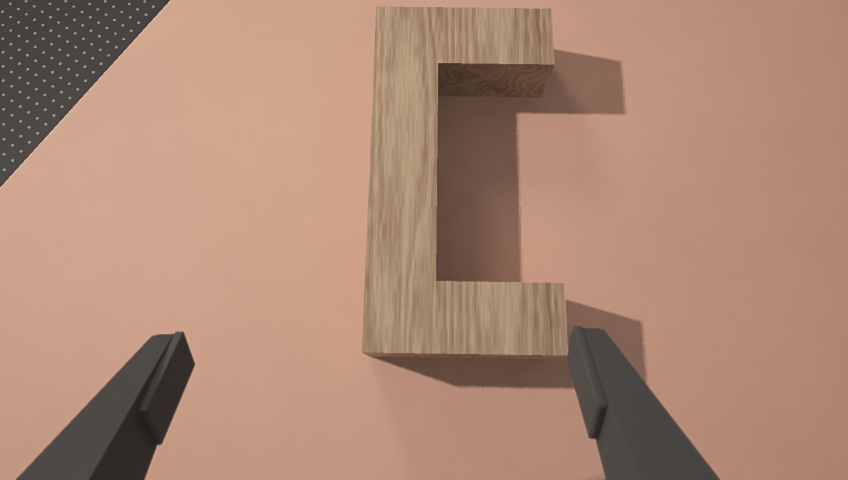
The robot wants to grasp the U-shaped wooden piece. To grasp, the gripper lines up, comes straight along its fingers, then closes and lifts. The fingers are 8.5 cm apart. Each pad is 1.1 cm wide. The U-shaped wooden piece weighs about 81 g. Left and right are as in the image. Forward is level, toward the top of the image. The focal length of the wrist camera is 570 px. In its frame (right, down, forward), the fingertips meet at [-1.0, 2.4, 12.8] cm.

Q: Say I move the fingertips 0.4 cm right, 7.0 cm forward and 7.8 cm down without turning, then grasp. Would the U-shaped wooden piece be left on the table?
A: No.

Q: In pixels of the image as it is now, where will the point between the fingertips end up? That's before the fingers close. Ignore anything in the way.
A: [410, 175]
